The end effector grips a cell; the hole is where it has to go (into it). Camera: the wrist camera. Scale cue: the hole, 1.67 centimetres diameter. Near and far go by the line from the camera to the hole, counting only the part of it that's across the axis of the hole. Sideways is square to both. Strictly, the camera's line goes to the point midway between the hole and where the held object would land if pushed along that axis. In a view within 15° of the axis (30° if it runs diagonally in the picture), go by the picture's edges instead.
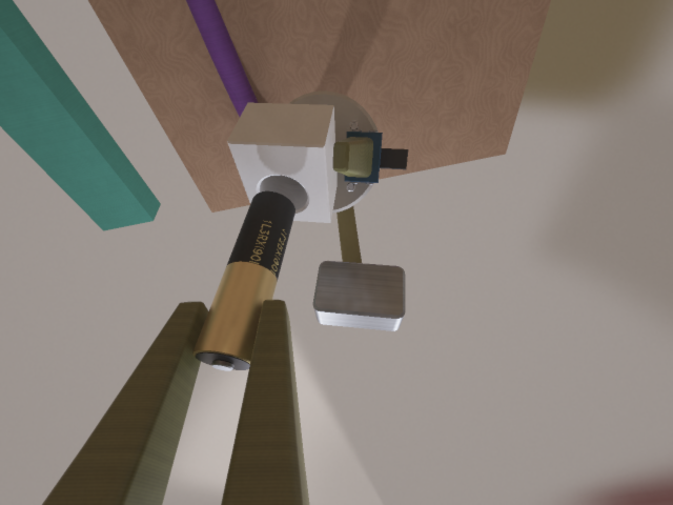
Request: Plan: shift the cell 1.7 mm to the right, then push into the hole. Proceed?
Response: Yes. It's already straight, so go ahead.
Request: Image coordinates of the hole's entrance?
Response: (283, 195)
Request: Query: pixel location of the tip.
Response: (274, 206)
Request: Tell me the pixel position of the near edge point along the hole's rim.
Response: (288, 178)
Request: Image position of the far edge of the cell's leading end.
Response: (270, 219)
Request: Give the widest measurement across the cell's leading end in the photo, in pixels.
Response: 45
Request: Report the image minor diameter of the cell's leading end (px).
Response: 29
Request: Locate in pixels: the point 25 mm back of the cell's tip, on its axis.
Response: (253, 271)
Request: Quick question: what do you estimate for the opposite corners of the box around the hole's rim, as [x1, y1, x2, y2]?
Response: [258, 176, 307, 212]
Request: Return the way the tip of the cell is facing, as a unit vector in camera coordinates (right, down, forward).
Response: [0.12, -0.81, 0.58]
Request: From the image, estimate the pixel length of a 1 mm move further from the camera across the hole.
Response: 2.0
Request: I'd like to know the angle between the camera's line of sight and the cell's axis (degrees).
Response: 49
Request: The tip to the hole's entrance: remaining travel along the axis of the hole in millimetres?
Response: 6.4 mm
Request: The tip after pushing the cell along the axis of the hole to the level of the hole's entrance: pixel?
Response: (278, 193)
